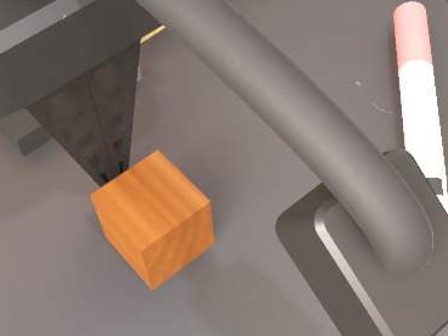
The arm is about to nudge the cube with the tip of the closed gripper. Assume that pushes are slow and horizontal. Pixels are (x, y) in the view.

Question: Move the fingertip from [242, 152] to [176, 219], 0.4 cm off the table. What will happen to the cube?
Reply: It slides along with almost no turn.
